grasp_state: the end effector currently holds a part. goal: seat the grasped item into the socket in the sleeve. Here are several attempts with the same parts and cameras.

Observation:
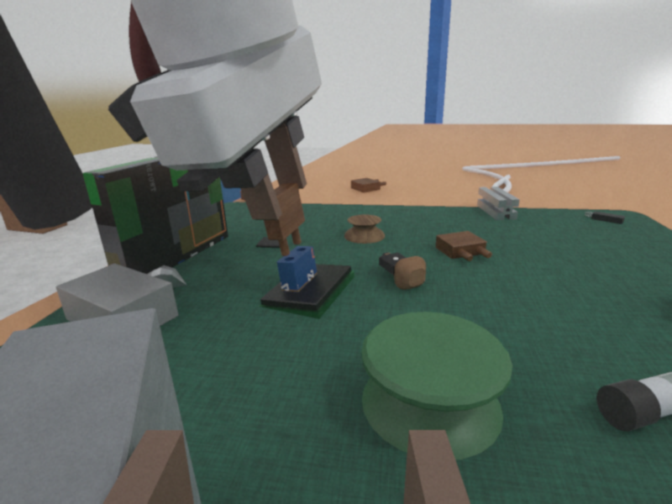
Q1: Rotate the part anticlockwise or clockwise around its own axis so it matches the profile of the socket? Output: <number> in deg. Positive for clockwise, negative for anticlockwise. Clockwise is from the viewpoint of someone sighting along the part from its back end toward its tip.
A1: 0
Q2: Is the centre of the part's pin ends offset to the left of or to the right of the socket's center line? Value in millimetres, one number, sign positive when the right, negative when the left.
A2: -1.8
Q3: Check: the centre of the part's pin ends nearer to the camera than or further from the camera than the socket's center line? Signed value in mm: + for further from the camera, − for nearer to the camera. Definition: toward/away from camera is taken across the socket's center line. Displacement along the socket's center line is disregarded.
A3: 1.1
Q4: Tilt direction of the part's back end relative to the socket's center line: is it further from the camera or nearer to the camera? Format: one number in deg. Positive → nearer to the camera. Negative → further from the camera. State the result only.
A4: 5
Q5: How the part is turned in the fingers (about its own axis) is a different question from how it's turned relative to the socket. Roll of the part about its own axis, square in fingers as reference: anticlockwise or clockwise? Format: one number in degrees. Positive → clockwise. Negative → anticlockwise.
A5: 0
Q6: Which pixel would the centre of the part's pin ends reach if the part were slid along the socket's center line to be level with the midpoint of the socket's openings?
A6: [292, 253]
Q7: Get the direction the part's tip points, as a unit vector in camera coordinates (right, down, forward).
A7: [0.16, 0.89, 0.43]

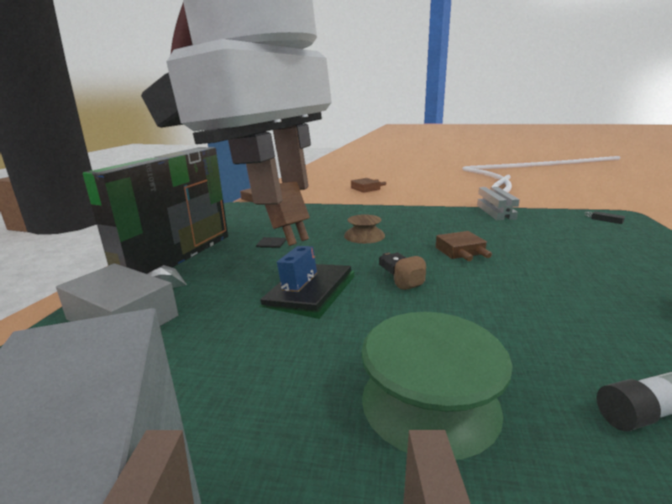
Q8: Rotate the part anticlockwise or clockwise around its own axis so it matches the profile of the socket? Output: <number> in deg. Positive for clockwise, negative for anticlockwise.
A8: 0
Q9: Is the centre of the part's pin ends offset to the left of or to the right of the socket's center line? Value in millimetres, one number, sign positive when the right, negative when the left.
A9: 3.6
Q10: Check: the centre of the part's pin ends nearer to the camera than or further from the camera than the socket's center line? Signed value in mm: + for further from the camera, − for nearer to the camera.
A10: 5.4
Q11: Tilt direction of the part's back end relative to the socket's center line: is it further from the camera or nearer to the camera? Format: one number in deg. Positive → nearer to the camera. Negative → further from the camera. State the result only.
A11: -18
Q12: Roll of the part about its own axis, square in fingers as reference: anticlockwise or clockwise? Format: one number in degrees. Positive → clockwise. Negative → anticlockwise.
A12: -1
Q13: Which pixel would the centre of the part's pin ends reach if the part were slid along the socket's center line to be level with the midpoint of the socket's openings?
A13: [300, 250]
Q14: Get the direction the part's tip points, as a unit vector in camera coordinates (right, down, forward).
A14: [0.33, 0.94, 0.06]

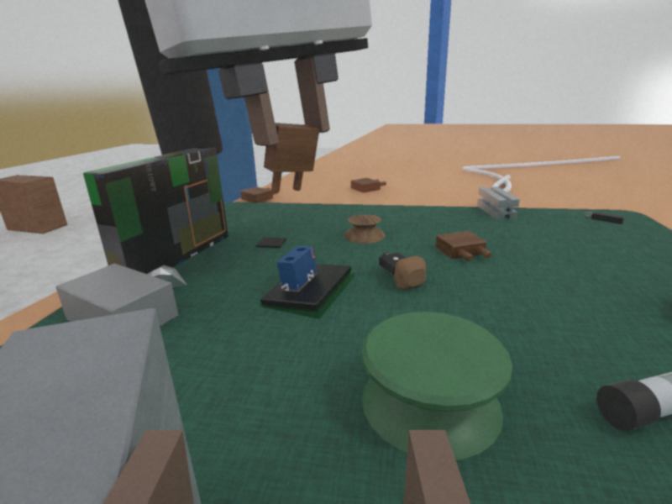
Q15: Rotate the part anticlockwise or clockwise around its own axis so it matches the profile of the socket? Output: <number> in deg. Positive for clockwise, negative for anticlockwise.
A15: -26
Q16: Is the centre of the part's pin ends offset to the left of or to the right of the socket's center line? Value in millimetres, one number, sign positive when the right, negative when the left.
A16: 0.9
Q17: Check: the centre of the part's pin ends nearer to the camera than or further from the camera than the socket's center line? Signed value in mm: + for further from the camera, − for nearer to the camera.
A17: 3.3
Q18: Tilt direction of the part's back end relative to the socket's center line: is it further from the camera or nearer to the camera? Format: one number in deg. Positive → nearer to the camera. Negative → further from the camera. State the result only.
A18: 7
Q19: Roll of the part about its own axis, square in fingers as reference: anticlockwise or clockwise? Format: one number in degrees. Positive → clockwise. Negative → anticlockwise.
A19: 0
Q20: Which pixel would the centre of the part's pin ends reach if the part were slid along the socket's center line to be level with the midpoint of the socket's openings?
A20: [296, 252]
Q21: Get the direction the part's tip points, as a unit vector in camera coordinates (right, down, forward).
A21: [-0.18, 0.89, 0.41]

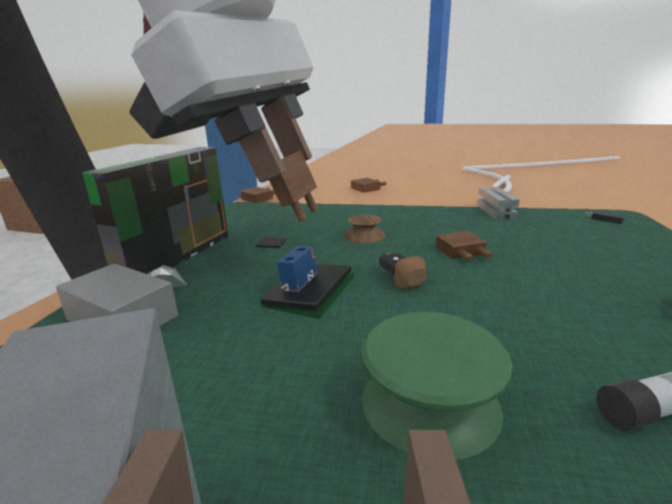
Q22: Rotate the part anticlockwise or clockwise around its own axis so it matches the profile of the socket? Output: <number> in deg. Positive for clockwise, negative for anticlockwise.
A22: -4
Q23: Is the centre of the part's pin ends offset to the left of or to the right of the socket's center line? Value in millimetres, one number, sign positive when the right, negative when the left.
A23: 12.6
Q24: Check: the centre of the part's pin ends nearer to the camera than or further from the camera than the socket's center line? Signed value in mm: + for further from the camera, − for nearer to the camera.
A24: 8.2
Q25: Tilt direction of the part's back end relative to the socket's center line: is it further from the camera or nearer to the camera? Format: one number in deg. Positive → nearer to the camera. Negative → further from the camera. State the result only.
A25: -5
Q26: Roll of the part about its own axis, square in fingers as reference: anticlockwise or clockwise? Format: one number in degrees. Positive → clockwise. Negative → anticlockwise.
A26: 4
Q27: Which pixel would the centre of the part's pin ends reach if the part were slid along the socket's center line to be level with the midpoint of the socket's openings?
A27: [313, 246]
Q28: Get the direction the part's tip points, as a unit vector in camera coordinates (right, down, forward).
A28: [0.40, 0.87, 0.28]

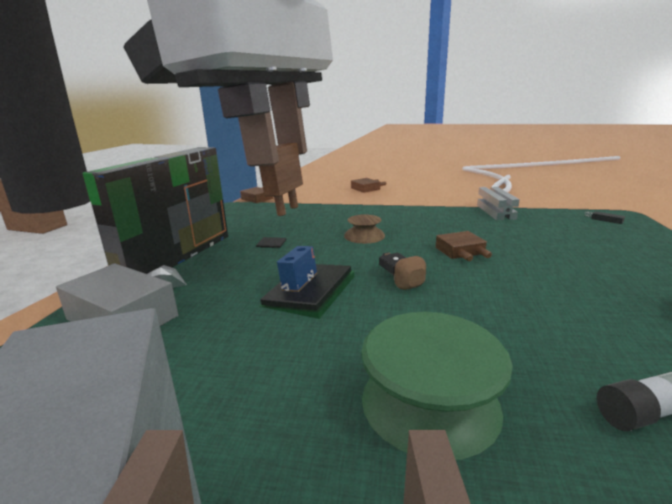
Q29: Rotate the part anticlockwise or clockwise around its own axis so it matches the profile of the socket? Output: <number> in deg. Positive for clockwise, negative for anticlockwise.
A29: 0
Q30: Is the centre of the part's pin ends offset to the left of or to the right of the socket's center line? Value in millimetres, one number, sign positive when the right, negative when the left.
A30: 0.0
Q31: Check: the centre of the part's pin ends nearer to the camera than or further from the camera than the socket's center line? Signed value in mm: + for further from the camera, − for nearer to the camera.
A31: 0.0
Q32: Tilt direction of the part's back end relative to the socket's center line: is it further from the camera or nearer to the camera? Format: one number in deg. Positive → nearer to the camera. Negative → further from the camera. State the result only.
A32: 0
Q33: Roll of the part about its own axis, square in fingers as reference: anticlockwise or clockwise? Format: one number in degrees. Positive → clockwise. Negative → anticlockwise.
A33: 0
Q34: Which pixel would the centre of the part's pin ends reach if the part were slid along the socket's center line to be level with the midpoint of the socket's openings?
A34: [295, 254]
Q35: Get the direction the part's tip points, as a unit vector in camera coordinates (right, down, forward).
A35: [0.12, 0.93, 0.35]

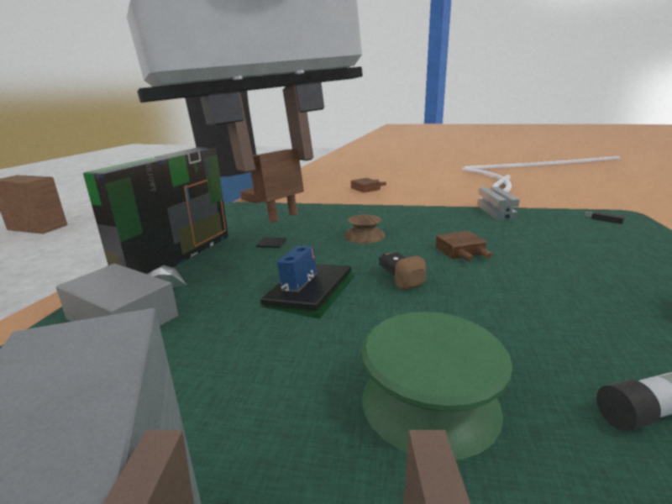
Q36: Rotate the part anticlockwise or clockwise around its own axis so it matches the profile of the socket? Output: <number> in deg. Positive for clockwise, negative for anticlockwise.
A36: -18
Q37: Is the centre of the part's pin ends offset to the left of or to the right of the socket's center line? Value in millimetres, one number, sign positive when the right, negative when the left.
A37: -3.3
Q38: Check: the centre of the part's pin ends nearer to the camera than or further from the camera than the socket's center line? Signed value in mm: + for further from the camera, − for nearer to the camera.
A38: -5.3
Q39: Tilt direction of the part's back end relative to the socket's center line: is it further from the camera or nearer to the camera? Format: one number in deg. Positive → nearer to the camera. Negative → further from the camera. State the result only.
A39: -2
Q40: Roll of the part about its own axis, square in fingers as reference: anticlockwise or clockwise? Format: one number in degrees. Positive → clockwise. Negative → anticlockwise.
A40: -20
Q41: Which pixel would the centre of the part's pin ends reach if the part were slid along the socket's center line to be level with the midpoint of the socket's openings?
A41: [290, 257]
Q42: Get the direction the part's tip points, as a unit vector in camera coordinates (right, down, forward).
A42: [0.11, 0.94, 0.32]

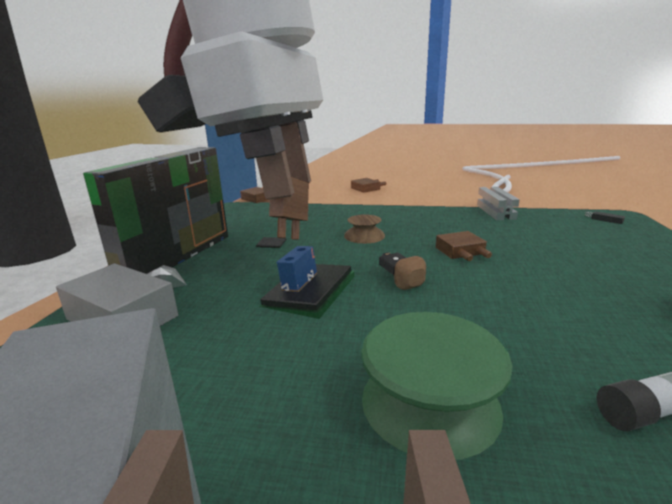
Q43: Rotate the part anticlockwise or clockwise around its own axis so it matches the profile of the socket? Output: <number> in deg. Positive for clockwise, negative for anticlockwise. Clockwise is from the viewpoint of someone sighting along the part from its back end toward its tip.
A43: -3
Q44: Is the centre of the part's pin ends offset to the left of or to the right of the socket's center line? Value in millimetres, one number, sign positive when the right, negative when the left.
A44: -2.9
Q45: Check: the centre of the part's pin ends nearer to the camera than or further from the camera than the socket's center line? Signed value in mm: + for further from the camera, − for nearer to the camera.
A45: 9.6
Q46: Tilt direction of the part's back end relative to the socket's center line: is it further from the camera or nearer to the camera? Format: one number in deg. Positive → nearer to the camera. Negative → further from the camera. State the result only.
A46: -20
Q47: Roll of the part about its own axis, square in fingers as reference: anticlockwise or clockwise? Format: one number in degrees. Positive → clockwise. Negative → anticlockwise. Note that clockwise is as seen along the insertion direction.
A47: 14
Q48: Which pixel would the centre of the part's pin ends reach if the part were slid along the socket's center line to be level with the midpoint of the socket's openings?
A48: [290, 250]
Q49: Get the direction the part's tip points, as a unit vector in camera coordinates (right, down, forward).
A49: [-0.04, 1.00, -0.02]

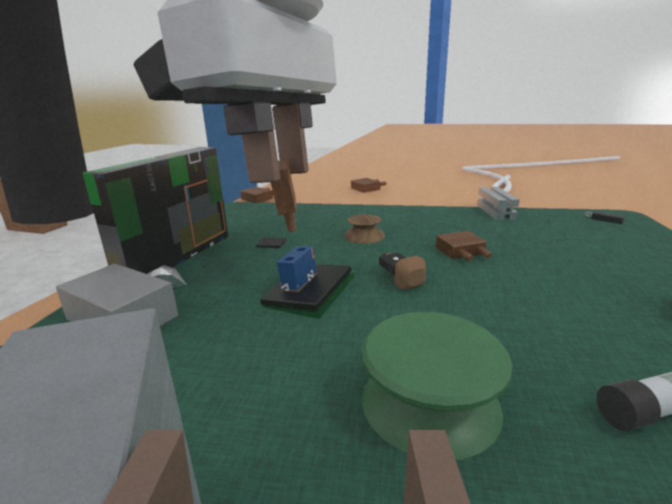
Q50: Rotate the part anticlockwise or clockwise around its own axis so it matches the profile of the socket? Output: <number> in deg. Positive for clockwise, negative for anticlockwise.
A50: 28
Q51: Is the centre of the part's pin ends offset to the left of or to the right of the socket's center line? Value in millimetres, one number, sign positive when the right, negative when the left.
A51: 0.8
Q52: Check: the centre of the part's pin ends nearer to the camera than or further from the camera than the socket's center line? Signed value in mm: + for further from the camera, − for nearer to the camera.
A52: 2.0
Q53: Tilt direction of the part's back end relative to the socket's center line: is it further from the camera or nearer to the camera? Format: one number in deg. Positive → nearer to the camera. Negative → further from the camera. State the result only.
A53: 4
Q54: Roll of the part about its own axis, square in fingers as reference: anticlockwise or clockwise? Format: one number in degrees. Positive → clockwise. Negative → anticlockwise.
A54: -28
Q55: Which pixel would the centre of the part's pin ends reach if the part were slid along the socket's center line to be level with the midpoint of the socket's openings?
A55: [296, 252]
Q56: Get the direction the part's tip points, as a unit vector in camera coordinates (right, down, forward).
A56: [0.16, 0.89, 0.42]
